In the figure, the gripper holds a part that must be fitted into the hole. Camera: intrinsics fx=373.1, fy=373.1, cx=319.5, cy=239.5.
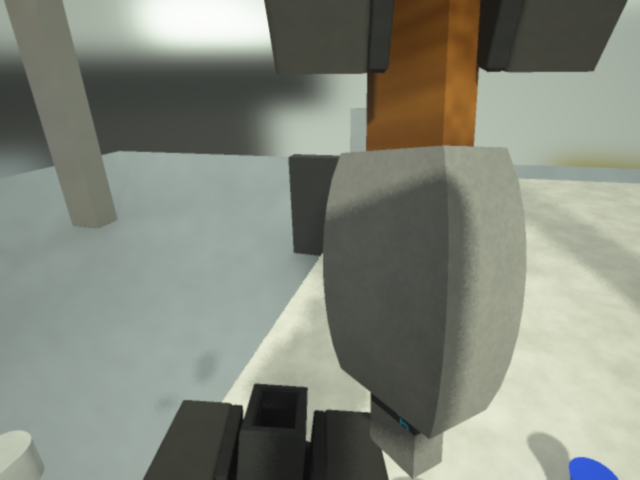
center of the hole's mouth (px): (277, 406)
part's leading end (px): (404, 451)
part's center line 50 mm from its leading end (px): (416, 109)
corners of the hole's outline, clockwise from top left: (262, 388), (297, 390), (294, 427), (253, 424)
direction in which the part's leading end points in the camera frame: [0.01, 0.98, 0.19]
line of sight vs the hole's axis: 56°
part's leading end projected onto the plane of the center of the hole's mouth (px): (402, 461)
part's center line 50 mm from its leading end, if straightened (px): (450, 112)
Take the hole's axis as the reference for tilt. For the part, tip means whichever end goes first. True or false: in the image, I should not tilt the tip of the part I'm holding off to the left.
False
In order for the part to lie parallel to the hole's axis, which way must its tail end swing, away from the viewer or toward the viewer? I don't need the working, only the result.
away
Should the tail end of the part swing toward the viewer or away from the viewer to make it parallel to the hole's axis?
away
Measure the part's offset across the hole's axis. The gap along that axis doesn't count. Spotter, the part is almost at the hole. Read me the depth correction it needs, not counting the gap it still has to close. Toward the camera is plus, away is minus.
-9 mm
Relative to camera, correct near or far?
Far
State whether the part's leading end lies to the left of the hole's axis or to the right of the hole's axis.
right
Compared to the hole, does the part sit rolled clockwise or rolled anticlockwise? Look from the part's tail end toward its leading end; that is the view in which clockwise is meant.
anticlockwise
